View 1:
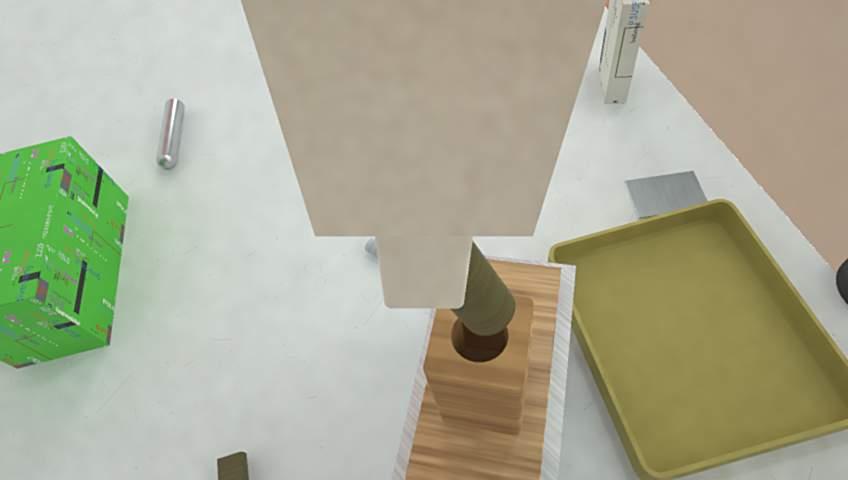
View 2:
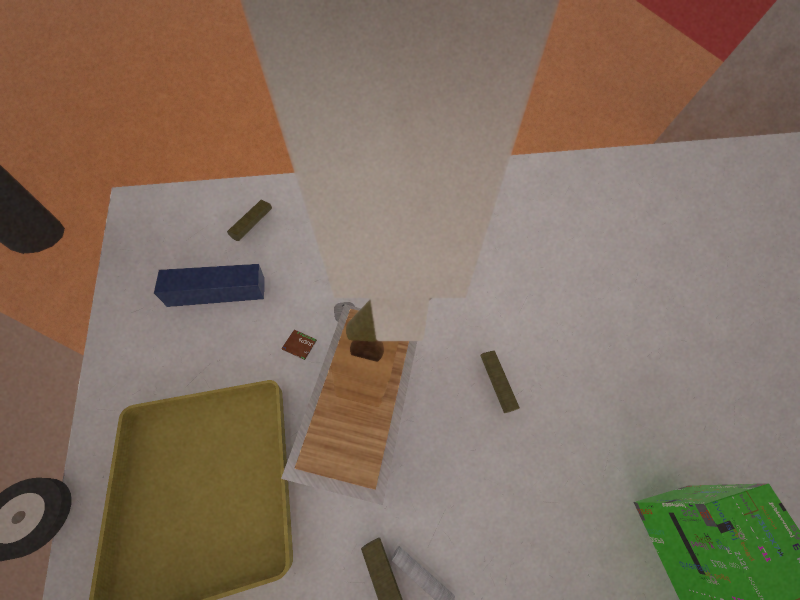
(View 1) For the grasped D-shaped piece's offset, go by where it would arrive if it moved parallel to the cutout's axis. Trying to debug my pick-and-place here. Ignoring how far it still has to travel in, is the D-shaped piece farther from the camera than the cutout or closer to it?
Closer
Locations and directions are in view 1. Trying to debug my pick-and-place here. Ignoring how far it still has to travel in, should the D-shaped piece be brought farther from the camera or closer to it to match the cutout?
Farther
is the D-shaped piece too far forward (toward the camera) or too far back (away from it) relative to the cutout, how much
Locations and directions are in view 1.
too far forward, 0.9 mm
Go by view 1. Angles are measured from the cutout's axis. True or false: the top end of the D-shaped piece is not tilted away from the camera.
False
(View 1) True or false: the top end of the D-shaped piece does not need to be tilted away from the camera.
True
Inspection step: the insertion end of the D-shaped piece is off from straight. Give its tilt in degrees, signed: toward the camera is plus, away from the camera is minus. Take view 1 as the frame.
4°
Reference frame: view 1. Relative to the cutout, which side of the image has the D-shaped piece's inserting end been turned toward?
Right
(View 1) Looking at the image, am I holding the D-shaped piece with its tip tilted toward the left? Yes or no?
No
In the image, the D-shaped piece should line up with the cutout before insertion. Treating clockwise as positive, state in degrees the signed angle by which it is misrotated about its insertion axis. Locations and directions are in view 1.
-20°
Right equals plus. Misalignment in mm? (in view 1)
3.6 mm
